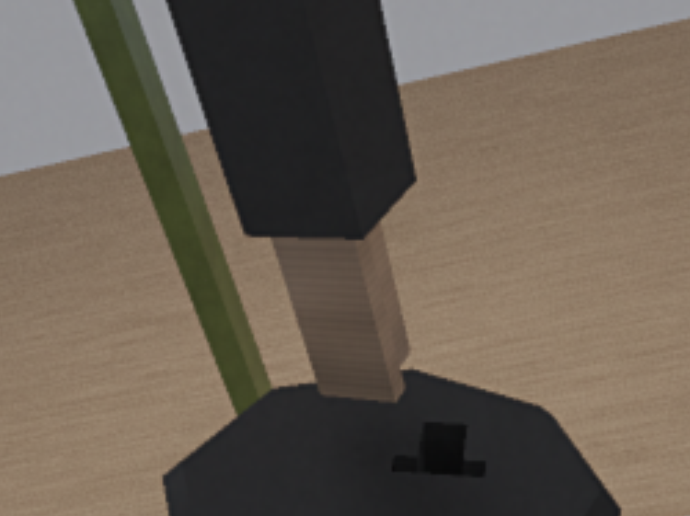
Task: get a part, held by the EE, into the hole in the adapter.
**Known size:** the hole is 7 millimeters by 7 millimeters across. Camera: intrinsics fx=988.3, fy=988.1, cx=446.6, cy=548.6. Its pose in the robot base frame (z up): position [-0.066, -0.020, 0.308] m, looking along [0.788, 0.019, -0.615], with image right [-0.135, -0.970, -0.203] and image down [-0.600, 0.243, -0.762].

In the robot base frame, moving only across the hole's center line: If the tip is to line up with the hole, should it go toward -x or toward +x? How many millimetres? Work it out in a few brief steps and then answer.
Move to the right ≈ 5.1 mm, along [-0.11, -0.97, -0.23]
Move away from the viewer ≈ -5.1 mm, along [0.99, -0.12, 0.03]
x: 5.1 × -0.11 + -5.1 × 0.99 = -5.6 mm
=> 5.6 mm -x
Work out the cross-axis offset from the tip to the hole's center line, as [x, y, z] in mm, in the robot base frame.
[-5.6, -4.3, -1.3]
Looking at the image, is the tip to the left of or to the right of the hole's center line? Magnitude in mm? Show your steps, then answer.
Tip at (376, 375), hole at (441, 447)
Gap along the axis ≈ 3.3 mm
Pushed straight in, it lands at (377, 411)
Its miss has a component of 64.7 px to the left
Scale that way ≈ 12.67 px/mm
Offset = 64.7 / 12.67 = 5.1 mm
=> 5.1 mm left
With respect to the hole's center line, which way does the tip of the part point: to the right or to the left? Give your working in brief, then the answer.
Tip at (376, 375)
20 mm back along its center line: (308, 118)
If it were straight, that would be at (370, 108)
The difference has a component of 62.5 px to the left
At about 15.35 px/mm, that's 62.5 / 15.35 = 4.1 mm
Its tail end leans asin(4.1 / 20) = 12° that way, so its tip points to the right
=> Right
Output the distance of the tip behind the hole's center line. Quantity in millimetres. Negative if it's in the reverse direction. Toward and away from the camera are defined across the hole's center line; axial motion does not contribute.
5.1
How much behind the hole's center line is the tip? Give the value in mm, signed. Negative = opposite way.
5.1
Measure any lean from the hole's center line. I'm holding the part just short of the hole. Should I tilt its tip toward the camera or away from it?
Toward the camera.
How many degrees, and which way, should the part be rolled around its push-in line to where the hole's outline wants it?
19° counterclockwise.
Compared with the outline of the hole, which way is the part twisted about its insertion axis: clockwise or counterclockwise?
It's twisted clockwise.
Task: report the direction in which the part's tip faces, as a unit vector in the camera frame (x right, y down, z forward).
[0.17, 0.72, 0.67]
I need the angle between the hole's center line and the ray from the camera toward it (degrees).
55
